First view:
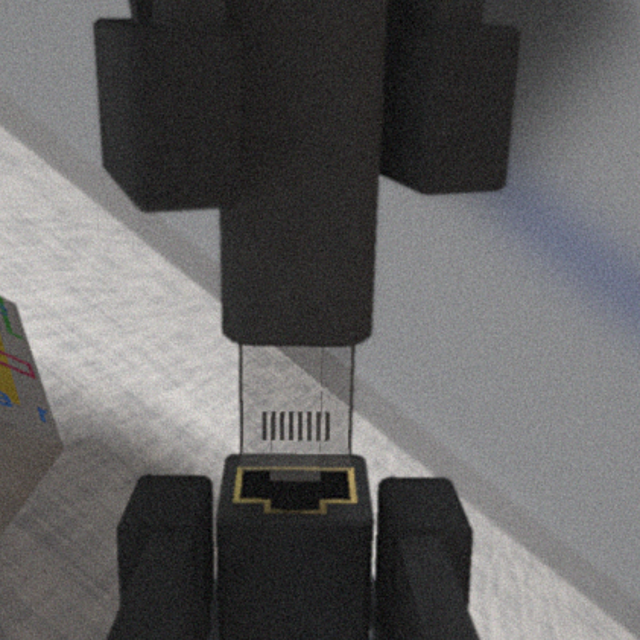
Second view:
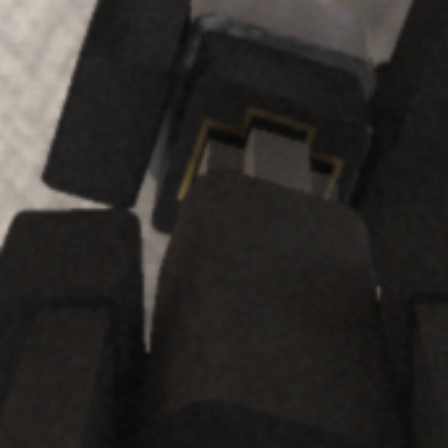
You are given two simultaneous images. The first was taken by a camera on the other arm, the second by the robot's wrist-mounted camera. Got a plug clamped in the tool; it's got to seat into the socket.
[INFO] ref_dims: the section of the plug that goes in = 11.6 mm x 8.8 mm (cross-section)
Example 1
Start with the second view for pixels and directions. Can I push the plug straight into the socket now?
Yes. It's lined up and straight, so push it straight in.
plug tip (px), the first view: [295, 458]
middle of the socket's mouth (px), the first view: [295, 484]
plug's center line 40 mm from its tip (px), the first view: [300, 66]
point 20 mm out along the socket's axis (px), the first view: [296, 309]
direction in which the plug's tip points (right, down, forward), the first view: [-0.01, 0.92, 0.40]
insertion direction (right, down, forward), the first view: [-0.01, 0.92, 0.39]
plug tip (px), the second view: [261, 192]
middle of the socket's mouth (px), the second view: [260, 179]
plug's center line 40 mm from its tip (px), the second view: [264, 405]
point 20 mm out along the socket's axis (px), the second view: [262, 266]
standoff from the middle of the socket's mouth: 3 mm
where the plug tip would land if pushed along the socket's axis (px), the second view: [260, 179]
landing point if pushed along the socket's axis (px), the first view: [295, 484]
